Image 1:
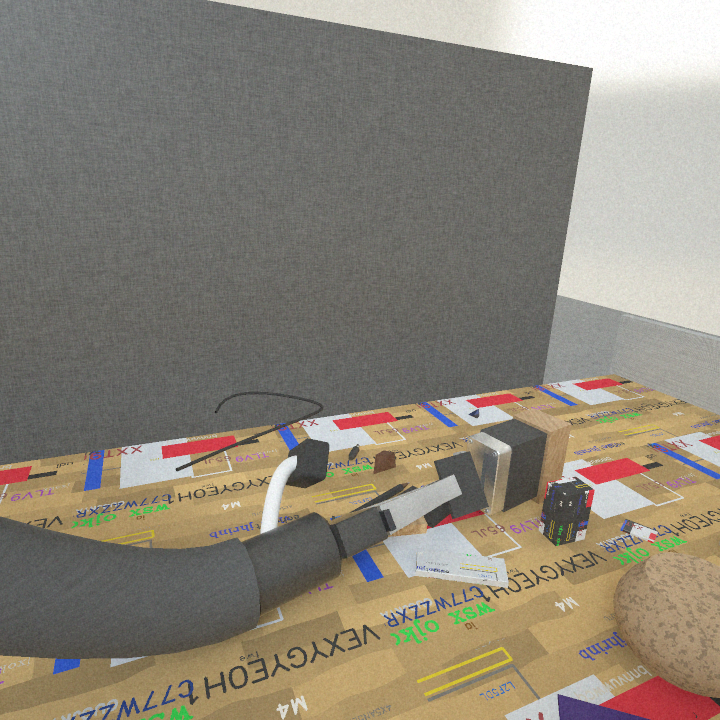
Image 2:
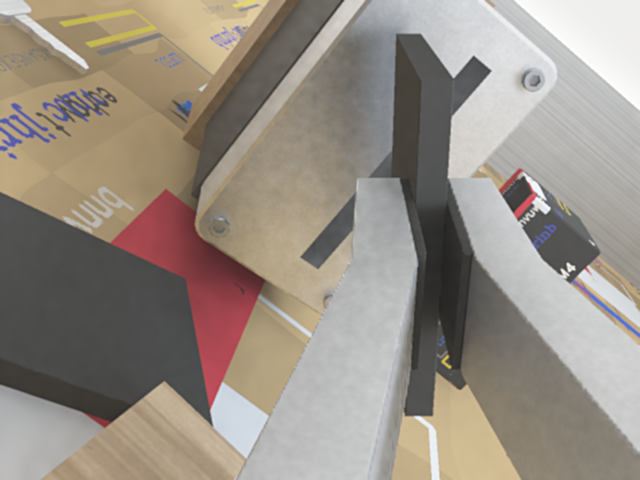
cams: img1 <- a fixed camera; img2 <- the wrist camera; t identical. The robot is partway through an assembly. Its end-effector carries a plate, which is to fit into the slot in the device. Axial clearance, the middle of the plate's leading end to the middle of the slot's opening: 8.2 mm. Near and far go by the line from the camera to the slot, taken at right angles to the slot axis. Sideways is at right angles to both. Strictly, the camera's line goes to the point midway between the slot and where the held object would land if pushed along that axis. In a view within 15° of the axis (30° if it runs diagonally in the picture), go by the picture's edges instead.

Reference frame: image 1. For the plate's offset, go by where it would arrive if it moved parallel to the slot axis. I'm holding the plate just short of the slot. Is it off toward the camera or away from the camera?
It's off toward the camera.

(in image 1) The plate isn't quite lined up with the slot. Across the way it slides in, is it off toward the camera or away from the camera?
toward

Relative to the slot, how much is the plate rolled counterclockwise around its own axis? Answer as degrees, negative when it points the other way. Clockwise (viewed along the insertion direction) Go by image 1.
38.5

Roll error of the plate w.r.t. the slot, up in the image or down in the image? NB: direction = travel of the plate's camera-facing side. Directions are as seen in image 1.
up

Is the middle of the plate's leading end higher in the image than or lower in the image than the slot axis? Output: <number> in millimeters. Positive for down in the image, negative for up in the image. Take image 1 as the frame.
-1.5

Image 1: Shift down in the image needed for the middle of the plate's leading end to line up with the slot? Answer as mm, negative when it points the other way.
1.5

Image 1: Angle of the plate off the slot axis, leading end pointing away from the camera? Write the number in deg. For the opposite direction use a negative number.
-3.7

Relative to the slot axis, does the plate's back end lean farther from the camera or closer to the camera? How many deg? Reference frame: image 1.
farther, 3.7°

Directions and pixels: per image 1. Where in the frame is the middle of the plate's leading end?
(478, 478)

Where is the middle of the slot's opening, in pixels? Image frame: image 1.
(483, 478)

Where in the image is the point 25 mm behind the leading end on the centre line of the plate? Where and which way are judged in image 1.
(459, 484)

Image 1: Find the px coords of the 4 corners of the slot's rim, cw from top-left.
(484, 452), (488, 454), (481, 503), (478, 501)

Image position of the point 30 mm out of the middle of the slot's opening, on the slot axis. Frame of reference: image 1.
(463, 486)

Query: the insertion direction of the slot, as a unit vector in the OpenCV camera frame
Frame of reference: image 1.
[0.82, -0.15, 0.55]

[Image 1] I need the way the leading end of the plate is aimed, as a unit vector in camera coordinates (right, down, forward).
[0.87, -0.12, 0.47]

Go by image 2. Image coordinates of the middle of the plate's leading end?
(402, 175)

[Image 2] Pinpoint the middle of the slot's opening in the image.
(391, 168)

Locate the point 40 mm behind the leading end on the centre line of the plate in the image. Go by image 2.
(423, 249)

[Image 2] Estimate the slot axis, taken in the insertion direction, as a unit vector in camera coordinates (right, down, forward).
[-0.06, -0.44, 0.90]

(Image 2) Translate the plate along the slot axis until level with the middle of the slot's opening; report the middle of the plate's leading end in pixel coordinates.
(397, 161)

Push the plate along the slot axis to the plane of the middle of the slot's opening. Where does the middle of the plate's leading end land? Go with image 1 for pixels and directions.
(483, 476)

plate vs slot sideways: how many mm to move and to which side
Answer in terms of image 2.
1.8 mm, left

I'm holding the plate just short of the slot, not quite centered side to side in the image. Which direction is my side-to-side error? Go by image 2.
Rightward.
